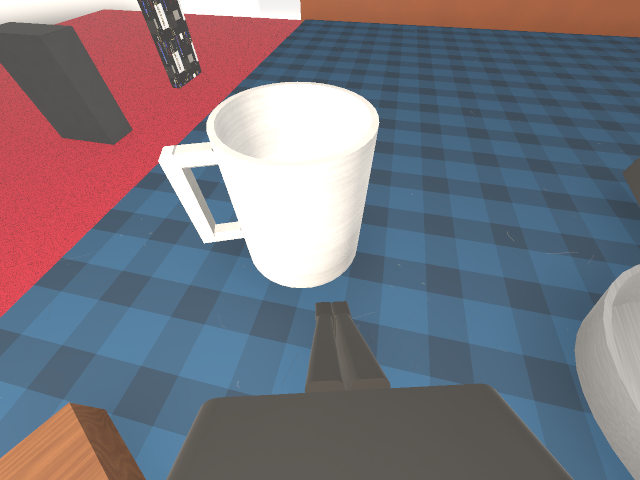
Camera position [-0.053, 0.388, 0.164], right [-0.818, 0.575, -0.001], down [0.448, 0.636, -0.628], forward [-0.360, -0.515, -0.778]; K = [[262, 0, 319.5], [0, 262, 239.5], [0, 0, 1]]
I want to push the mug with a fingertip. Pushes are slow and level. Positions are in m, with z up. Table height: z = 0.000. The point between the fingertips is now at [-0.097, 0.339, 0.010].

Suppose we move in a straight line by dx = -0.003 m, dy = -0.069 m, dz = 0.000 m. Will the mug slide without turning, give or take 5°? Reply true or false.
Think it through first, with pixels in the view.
The push goes from [331, 314] to [279, 241].
In the view, it goes mostly up.
The center of mass is at [291, 201]. Projected to the push's height, it's at [295, 233].
The push's line passes left of the center of mass.
Pushing up, left of the center of mass, turns it clockwise.
Answer: false
